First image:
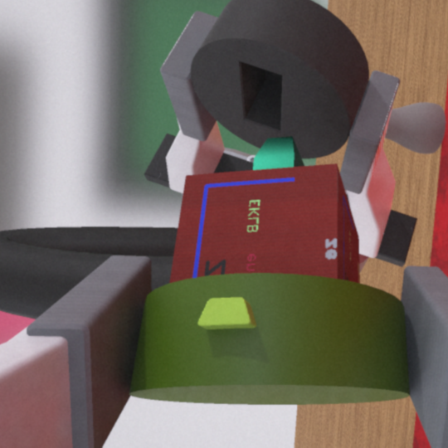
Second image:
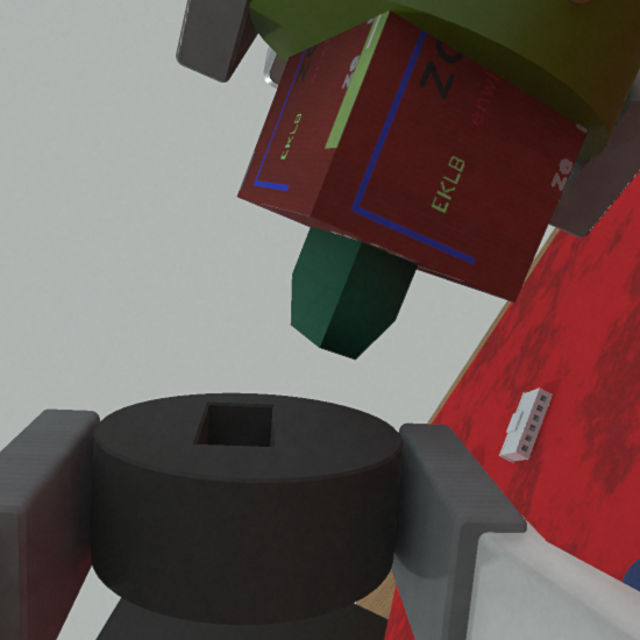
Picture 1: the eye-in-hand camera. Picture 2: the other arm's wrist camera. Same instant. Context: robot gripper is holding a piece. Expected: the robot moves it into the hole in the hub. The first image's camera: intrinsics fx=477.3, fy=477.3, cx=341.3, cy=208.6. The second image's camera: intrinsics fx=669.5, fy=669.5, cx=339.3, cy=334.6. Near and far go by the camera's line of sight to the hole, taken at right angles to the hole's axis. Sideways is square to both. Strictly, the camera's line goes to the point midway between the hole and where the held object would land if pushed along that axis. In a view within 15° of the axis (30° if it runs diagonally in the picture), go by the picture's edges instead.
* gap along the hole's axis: 11.4 mm
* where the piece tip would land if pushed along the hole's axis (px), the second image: (315, 424)
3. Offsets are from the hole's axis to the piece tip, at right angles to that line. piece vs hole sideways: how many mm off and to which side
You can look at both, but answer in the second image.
10.3 mm, right
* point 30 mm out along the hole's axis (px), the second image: (250, 194)
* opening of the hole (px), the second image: (238, 422)
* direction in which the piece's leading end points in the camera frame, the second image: [-0.37, 0.92, 0.10]
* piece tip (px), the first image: (287, 152)
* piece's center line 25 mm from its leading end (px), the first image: (281, 261)
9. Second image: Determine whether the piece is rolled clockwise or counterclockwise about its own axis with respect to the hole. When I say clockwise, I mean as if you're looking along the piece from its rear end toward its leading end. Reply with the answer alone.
counterclockwise
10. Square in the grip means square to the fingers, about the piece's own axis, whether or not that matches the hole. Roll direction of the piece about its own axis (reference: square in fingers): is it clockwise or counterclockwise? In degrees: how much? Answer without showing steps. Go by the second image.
16° counterclockwise
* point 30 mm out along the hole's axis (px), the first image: (207, 209)
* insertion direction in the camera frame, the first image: [0.29, -0.84, 0.45]
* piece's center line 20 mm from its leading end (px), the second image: (377, 200)
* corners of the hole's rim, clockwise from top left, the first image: (240, 62), (281, 76), (280, 131), (244, 119)
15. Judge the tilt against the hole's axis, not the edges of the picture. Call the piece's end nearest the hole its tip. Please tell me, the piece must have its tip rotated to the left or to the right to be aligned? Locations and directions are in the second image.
To the right.
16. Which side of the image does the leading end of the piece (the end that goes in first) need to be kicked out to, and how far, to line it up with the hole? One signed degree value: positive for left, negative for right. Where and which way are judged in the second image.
-18°
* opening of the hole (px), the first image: (261, 99)
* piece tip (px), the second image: (321, 341)
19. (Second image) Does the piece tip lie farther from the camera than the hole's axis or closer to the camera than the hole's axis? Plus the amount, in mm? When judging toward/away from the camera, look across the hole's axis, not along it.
0.5 mm farther
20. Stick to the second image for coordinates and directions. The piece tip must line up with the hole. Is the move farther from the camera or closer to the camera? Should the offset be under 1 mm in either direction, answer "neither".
neither
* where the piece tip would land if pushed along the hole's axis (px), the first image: (304, 113)
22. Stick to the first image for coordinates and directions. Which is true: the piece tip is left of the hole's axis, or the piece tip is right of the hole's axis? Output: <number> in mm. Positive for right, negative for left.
10.0
